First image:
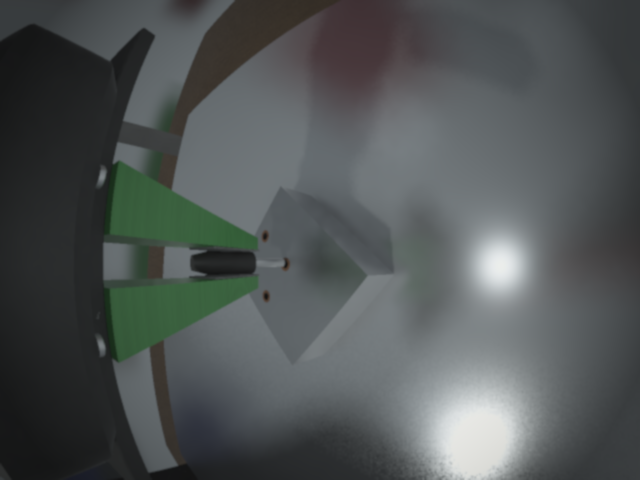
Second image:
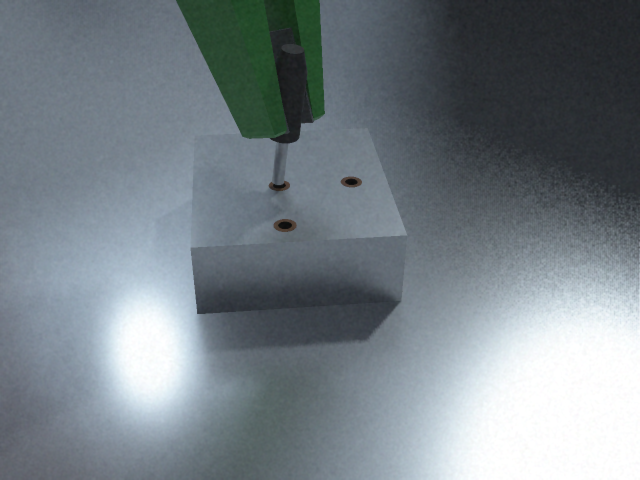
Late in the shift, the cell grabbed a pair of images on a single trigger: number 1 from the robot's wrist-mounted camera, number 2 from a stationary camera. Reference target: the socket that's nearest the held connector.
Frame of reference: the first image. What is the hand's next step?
Tilt the held connector's rear end 2 degrees toward the top of the picture and 7 degrees toward the viewer, pivoting on its leading end. Shift the held connector 0.8 mm toward the bottom of the picture. Then slide it straight in.
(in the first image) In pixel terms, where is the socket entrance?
[285, 264]
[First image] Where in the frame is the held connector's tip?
[283, 262]
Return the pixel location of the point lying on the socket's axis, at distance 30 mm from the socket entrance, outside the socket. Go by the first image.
[233, 262]
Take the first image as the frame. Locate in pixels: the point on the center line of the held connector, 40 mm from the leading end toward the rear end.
[206, 262]
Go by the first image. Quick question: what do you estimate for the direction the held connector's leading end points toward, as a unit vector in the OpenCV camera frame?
[0.75, 0.04, 0.67]
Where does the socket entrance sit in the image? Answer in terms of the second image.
[279, 185]
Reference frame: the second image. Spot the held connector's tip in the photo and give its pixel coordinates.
[277, 183]
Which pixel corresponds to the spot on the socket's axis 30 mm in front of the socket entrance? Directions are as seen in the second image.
[277, 100]
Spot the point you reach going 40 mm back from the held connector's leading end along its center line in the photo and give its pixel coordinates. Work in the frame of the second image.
[290, 69]
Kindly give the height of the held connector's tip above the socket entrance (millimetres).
1.3 mm
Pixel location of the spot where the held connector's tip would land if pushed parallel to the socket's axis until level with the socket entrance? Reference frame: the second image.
[277, 186]
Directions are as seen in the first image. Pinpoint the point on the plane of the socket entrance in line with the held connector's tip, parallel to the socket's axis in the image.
[285, 262]
